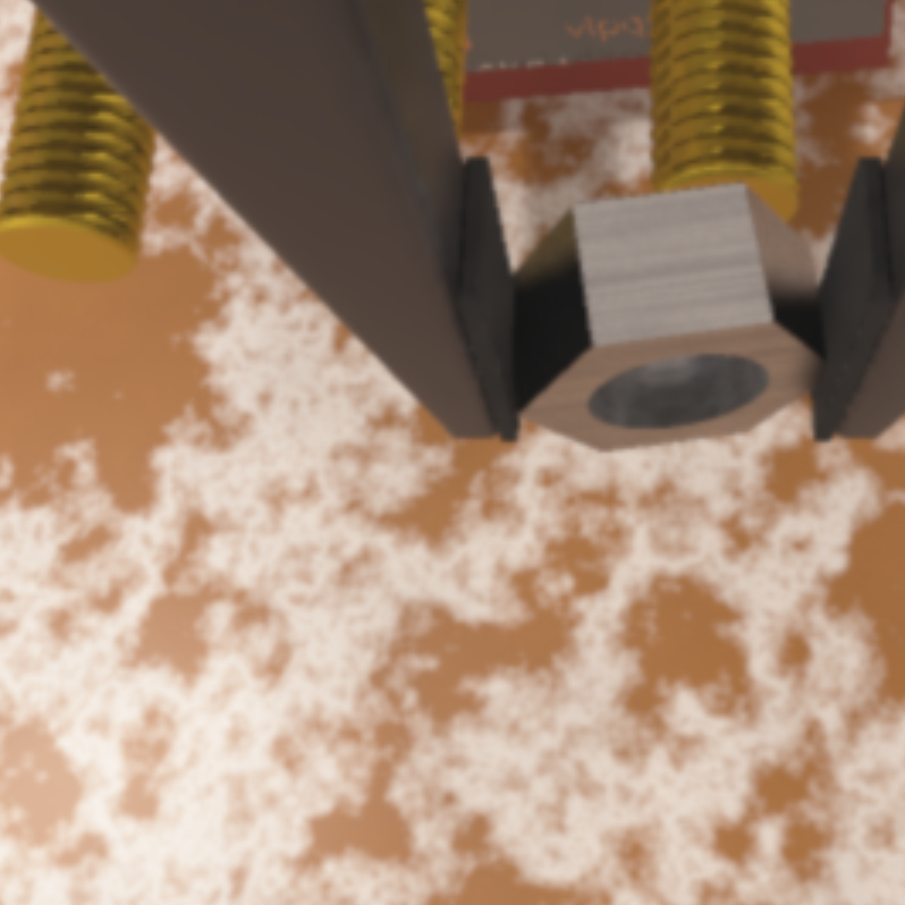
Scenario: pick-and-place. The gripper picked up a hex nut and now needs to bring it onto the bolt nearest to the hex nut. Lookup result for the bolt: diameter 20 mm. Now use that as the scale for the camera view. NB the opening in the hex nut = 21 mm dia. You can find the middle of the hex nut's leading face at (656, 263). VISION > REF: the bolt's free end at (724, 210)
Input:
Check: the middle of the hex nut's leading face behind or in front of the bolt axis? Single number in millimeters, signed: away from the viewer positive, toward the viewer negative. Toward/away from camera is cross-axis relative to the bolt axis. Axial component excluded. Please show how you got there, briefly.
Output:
Leading end at (656, 263), bolt at (724, 210)
Gap along the axis ≈ 13.3 mm
Pushed straight on, it lands at (655, 165)
Its miss has a component of 46.4 px toward the viewer
Scale that way ≈ 3.95 px/mm
Offset = 46.4 / 3.95 = 11.7 mm
=> -11.7

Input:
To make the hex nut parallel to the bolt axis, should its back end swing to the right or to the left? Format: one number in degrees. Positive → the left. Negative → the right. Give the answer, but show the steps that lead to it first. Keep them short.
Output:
Leading end at (656, 263)
10 mm back along its center line: (669, 338)
If it were straight, that would be at (656, 341)
The difference has a component of 12.9 px to the right
At about 8.63 px/mm, that's 12.9 / 8.63 = 1.5 mm
Its back end leans asin(1.5 / 10) = 9° that way, so its leading end points to the left
=> 9
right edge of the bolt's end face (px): (794, 208)
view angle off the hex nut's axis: 62°
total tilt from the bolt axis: 9°
